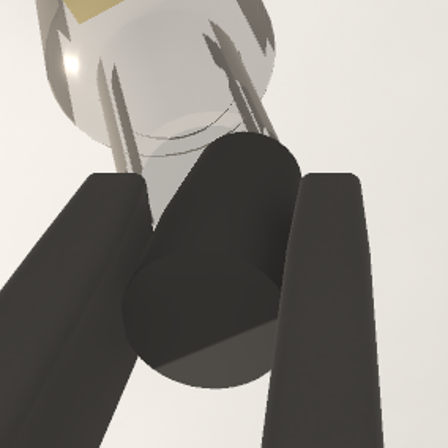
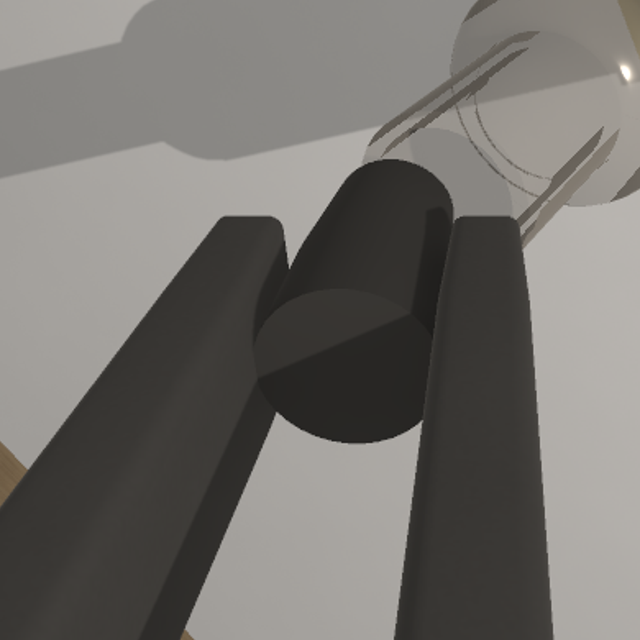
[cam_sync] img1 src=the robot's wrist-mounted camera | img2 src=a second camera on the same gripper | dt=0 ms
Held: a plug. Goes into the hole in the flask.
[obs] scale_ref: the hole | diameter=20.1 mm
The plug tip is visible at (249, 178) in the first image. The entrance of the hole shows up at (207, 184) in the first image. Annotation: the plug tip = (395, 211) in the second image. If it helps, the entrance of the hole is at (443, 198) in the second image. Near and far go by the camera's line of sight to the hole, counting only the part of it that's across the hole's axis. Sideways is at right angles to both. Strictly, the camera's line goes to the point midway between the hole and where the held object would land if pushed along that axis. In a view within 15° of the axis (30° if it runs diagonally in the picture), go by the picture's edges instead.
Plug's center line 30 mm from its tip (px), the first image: (214, 294)
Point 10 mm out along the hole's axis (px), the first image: (220, 220)
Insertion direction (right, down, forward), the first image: [-0.33, -0.51, 0.79]
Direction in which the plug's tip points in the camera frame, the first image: [0.00, -0.49, 0.87]
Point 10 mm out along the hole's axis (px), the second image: (408, 229)
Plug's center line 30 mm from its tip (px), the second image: (357, 339)
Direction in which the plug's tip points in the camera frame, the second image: [0.00, -0.49, 0.87]
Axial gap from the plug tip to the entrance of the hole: 2.8 mm
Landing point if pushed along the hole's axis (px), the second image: (405, 203)
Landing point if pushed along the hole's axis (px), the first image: (245, 169)

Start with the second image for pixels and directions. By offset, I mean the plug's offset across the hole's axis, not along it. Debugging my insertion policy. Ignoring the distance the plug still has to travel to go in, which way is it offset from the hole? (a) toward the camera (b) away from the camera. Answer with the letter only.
b

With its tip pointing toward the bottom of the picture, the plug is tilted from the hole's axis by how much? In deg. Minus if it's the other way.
-16

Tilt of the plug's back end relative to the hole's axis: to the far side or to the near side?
Near side

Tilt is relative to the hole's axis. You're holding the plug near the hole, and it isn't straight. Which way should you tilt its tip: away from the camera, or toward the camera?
toward
